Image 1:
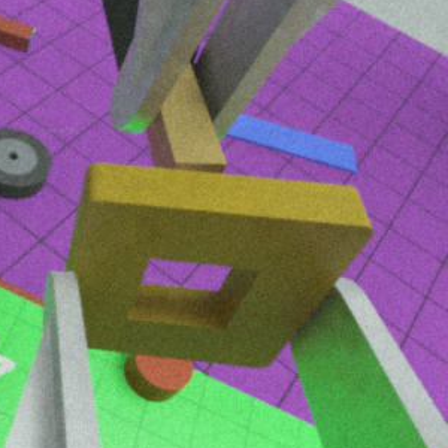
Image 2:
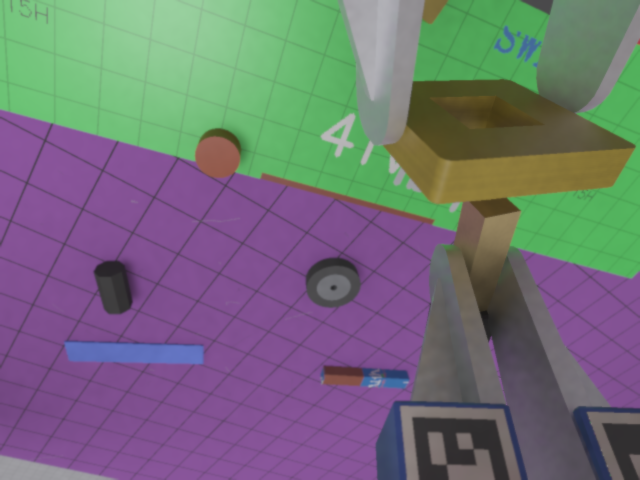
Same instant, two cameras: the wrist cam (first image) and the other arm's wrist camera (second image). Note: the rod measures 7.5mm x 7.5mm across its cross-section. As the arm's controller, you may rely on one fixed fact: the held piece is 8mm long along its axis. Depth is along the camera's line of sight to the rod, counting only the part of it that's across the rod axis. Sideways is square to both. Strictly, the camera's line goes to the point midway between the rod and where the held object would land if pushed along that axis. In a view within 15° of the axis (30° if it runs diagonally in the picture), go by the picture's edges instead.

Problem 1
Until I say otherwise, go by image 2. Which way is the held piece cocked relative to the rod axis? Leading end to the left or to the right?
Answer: Left

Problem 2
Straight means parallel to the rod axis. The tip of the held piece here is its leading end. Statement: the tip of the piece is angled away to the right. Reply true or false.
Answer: false

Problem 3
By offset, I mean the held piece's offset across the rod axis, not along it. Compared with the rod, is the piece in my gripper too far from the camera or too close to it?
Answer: It's too far from the camera.

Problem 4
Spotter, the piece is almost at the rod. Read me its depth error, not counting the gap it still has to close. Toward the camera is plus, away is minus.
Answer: -7.7 mm

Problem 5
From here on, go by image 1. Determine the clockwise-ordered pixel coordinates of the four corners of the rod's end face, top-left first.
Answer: (175, 162), (227, 163), (210, 199), (162, 198)

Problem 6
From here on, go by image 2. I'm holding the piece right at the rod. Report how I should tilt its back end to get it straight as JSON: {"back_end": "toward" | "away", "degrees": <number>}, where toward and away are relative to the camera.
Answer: {"back_end": "toward", "degrees": 4}

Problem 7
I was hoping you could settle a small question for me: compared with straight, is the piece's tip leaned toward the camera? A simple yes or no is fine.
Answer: Yes

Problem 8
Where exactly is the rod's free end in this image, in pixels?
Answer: (491, 203)

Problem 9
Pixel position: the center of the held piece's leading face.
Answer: (472, 148)

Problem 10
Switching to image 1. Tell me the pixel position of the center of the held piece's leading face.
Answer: (184, 257)

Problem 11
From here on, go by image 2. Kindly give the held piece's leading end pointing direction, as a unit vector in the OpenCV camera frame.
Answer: [-0.06, 0.78, 0.62]

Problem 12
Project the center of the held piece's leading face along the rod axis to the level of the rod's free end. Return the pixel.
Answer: (465, 178)

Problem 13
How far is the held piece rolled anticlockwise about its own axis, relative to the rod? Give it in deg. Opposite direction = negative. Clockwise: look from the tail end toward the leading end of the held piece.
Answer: 0

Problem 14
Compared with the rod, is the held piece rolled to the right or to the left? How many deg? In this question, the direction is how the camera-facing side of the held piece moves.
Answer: 0°

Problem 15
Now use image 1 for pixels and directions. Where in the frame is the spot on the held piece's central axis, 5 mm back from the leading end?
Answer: (187, 282)

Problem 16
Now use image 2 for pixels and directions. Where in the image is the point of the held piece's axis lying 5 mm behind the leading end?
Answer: (479, 123)

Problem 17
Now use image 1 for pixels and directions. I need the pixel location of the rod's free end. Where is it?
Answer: (193, 181)

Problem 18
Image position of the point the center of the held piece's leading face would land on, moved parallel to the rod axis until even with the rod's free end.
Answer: (176, 224)

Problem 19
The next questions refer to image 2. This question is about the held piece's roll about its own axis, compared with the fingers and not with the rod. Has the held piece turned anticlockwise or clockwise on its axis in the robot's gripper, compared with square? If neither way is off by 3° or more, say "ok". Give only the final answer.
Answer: ok

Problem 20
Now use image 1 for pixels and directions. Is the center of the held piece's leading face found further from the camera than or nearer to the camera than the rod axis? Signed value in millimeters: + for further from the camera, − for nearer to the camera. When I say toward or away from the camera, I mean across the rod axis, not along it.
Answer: 8.7

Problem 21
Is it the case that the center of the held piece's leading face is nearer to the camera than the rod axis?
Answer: No
